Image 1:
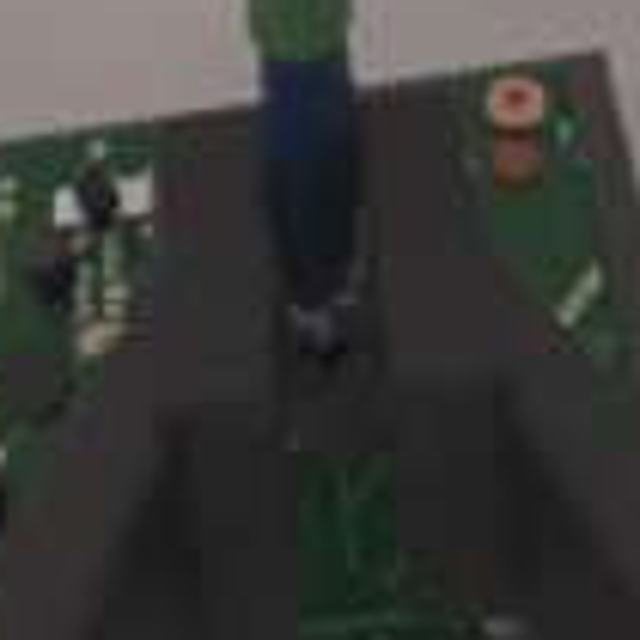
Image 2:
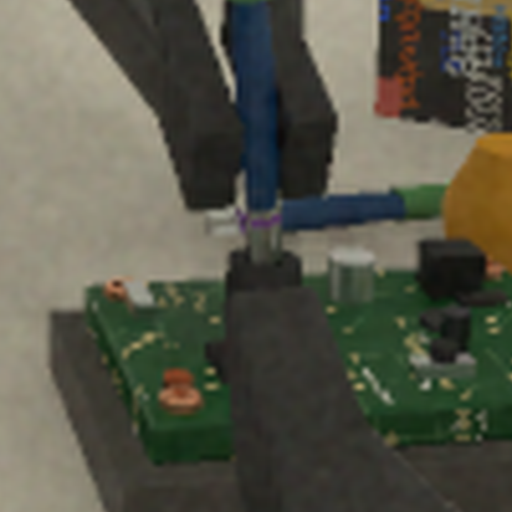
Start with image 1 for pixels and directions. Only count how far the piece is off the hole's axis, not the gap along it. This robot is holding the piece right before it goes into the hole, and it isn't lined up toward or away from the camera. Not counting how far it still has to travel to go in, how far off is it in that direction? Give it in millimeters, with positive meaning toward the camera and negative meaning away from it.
-1.2 mm
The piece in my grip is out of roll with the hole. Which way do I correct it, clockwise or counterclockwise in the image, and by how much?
Counterclockwise, by 25°.
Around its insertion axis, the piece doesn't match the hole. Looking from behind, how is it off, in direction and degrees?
Clockwise by 25°
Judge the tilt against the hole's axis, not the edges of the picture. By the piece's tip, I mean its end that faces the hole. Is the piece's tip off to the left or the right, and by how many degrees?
The left, 5°
